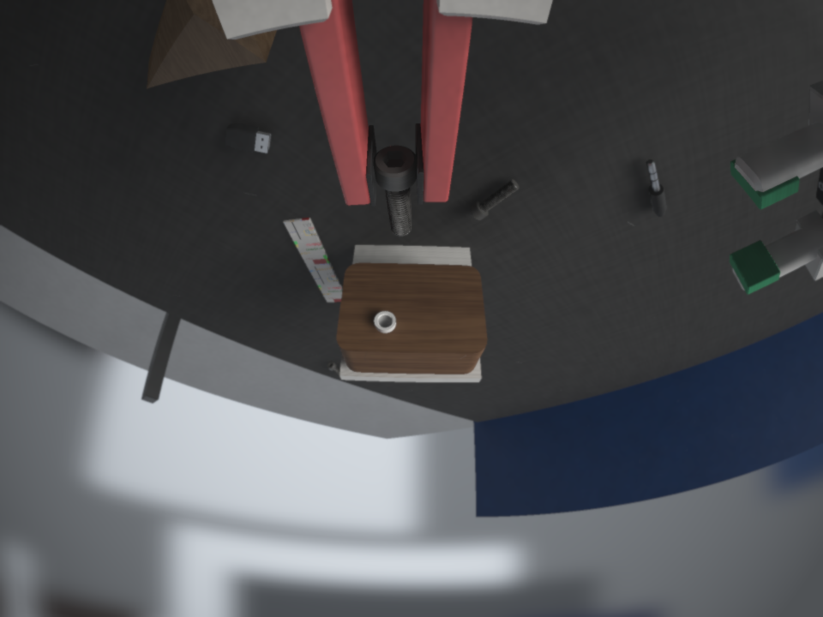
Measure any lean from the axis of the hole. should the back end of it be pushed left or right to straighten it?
right
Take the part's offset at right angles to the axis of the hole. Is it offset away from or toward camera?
Toward
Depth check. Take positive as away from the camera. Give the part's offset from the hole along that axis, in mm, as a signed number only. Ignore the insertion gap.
-7.7
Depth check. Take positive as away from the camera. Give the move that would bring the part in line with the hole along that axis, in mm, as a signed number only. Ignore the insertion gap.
+7.7
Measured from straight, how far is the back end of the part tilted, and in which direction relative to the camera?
13°, toward the camera
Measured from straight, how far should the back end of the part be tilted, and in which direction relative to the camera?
13°, away from the camera
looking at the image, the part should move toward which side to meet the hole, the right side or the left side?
the left side
